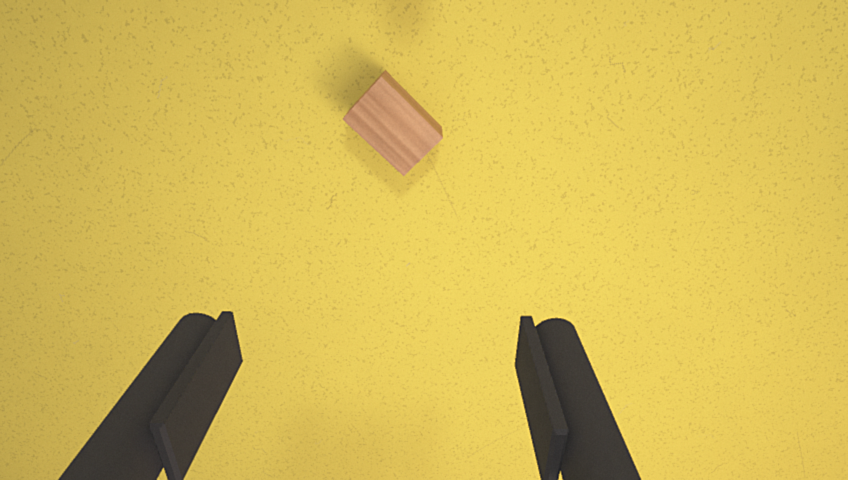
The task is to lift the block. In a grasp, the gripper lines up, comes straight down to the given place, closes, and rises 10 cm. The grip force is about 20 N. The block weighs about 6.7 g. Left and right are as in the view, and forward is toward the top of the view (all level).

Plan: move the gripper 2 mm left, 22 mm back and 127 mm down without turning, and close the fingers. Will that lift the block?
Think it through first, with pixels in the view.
Open fingertips: [349, 187] and [458, 188]
Their height above the table: 4 mm
Way in: clear.
Between the pads: nothing. They close 5 mm to the side of it.
Answer: No
